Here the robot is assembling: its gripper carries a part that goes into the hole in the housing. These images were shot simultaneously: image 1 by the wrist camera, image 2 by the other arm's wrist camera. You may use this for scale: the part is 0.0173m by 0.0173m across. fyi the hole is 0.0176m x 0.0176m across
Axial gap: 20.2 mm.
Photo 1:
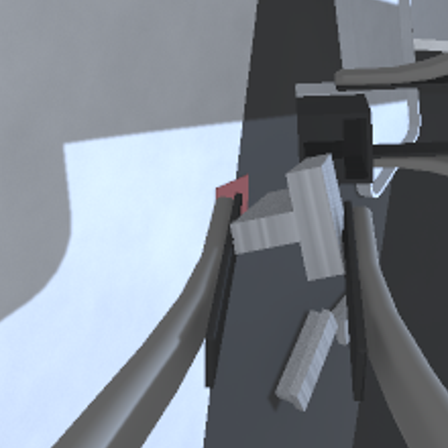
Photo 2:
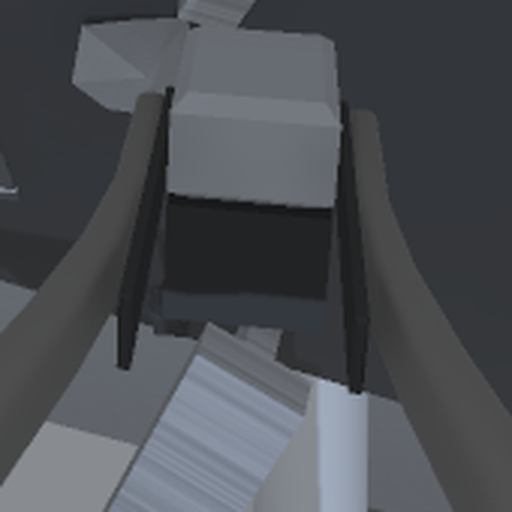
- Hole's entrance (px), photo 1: [335, 149]
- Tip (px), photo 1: [304, 195]
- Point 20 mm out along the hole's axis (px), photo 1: [341, 181]
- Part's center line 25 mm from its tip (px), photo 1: [296, 207]
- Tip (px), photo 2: [263, 338]
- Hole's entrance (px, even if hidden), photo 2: [245, 268]
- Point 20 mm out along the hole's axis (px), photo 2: [238, 386]
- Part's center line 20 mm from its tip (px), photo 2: [212, 424]
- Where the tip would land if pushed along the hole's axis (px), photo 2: [271, 224]
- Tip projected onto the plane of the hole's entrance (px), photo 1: [302, 162]
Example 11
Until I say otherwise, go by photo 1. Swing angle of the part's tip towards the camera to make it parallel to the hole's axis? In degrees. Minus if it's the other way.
21
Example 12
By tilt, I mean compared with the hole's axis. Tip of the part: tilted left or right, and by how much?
Right by 3°
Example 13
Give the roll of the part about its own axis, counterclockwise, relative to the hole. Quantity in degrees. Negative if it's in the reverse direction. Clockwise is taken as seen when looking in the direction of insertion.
10
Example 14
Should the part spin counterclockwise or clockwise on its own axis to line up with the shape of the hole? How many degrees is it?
10° clockwise
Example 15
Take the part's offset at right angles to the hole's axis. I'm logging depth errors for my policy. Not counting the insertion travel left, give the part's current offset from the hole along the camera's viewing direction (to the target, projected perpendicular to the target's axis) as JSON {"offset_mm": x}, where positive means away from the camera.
{"offset_mm": 3}
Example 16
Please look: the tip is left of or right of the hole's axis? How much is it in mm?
10 mm left
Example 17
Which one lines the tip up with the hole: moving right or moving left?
Right
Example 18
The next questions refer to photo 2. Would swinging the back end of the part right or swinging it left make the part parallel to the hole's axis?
Right
